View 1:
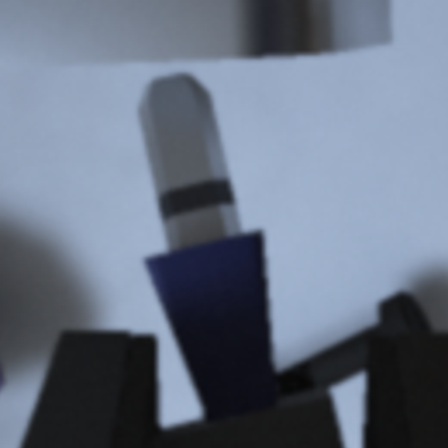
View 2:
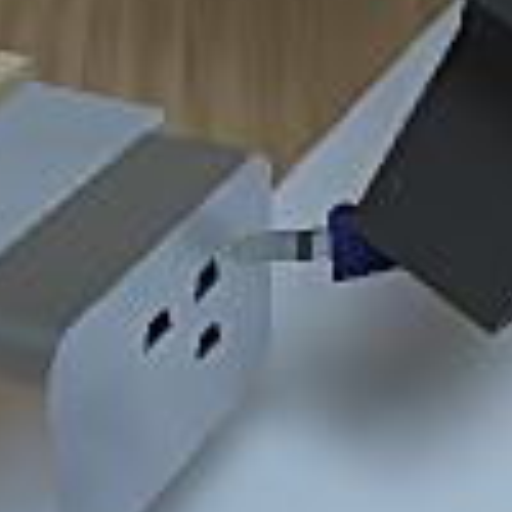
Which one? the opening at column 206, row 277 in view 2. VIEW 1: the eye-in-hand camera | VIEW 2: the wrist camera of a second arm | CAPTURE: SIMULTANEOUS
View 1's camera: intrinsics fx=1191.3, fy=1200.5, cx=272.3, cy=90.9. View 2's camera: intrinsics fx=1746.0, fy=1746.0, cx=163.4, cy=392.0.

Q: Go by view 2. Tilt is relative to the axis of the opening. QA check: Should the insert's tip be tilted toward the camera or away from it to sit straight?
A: The tip should be tilted 7° away from the camera.
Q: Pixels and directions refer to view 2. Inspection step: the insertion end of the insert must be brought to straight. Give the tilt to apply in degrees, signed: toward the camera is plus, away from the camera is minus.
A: -7°
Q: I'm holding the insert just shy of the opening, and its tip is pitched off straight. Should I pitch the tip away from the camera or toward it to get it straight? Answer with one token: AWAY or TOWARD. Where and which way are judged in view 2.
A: AWAY
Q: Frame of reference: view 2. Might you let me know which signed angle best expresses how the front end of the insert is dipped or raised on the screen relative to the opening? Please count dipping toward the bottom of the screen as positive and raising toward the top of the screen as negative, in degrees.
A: +16°
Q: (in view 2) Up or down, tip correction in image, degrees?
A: Up 16°
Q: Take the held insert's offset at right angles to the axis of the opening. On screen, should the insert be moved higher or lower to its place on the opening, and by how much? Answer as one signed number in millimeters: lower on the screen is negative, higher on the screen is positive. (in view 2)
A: -4.7 mm
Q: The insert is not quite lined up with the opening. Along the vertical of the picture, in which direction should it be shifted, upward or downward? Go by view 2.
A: Downward
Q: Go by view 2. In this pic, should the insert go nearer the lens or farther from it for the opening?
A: Nearer
